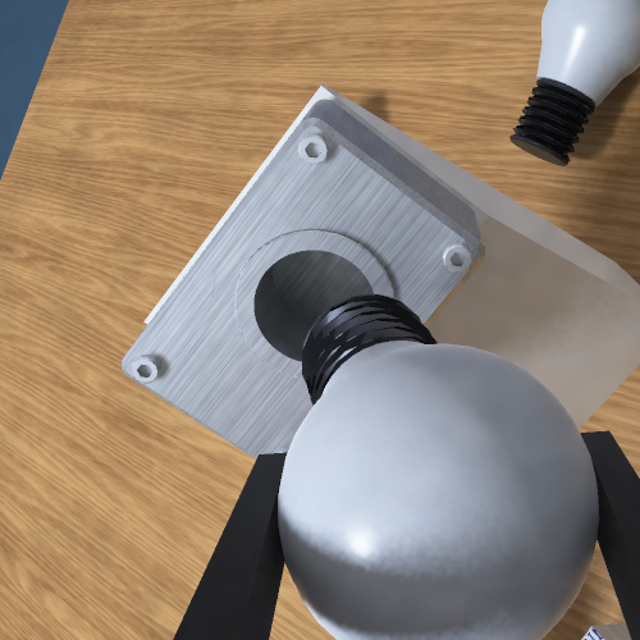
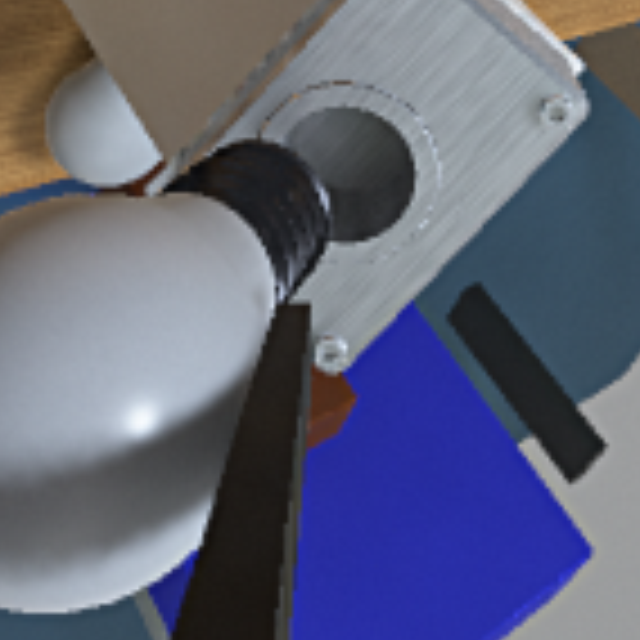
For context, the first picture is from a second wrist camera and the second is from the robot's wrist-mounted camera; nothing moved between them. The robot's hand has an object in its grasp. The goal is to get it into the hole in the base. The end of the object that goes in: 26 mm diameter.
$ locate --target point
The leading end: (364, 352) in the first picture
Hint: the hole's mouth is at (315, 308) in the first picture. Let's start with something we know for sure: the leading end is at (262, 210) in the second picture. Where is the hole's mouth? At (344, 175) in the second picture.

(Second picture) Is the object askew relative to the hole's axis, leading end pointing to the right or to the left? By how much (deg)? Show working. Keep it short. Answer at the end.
Leading end at (262, 210)
50 mm back along its center line: (98, 369)
If it were straight, that would be at (193, 376)
The difference has a component of 94.3 px to the left
At about 8.39 px/mm, that's 94.3 / 8.39 = 11.2 mm
Its back end leans asin(11.2 / 50) = 13° that way, so its leading end points to the right
So: Right, 13 degrees
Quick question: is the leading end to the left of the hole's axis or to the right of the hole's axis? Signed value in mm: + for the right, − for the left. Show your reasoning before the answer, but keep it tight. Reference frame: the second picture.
Leading end at (262, 210), hole at (344, 175)
Gap along the axis ≈ 21.2 mm
Pushed straight in, it lands at (280, 164)
Its miss has a component of 63.7 px to the left
Scale that way ≈ 5.39 px/mm
Offset = 63.7 / 5.39 = 11.8 mm
So: -11.8
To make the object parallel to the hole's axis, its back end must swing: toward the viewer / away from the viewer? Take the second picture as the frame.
Toward
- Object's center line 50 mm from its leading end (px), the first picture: (430, 486)
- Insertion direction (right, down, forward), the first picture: [-0.03, -0.30, 0.95]
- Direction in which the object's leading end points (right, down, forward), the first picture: [-0.26, -0.28, 0.92]
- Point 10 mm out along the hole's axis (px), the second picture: (339, 196)
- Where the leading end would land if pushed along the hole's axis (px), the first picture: (369, 312)
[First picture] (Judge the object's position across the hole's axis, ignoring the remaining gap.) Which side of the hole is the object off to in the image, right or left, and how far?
Right, 11.9 mm
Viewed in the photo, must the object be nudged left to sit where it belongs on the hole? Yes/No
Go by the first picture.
Yes
